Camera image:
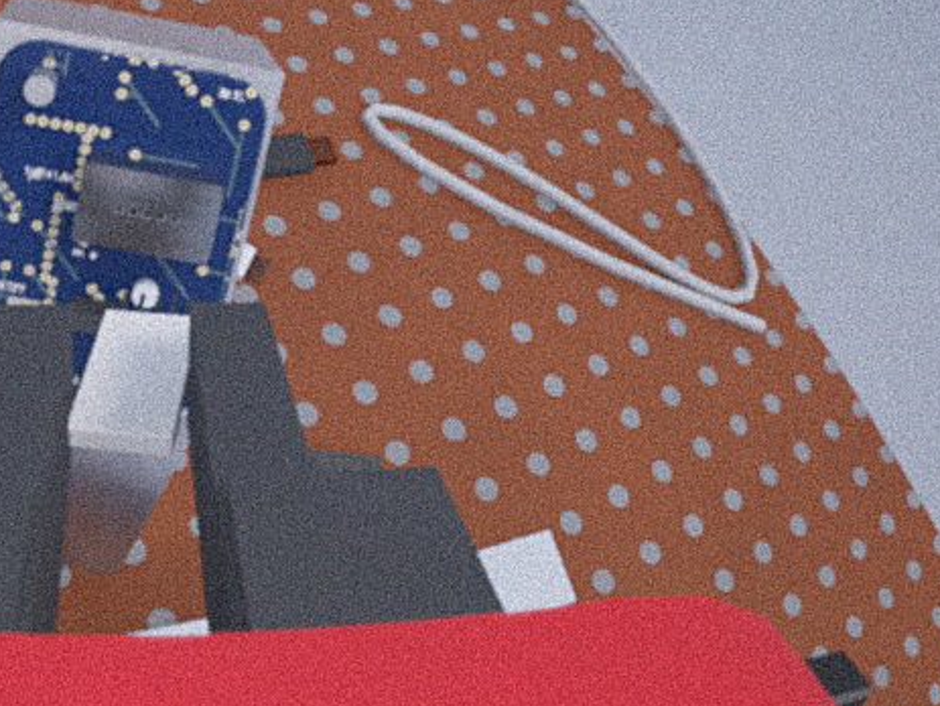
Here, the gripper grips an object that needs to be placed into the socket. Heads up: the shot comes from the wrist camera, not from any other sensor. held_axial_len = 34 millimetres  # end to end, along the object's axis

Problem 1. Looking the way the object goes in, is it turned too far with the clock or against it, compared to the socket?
Against it
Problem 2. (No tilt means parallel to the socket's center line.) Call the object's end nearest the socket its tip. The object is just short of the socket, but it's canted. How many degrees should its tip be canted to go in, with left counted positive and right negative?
+11°
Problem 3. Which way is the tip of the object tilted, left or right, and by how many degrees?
Right, 11 degrees
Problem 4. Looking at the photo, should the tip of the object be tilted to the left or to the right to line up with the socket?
To the left.
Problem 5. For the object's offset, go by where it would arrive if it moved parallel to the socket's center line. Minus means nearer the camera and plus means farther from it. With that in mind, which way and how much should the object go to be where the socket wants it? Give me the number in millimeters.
-4.0 mm
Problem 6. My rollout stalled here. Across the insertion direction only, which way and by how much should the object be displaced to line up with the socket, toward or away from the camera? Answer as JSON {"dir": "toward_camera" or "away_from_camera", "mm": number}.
{"dir": "toward_camera", "mm": 4.0}
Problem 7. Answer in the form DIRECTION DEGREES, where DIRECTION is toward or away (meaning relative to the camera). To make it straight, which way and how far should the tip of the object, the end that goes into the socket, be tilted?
away 11
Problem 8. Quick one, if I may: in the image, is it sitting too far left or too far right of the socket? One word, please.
right
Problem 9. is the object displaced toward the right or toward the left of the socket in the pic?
toward the right
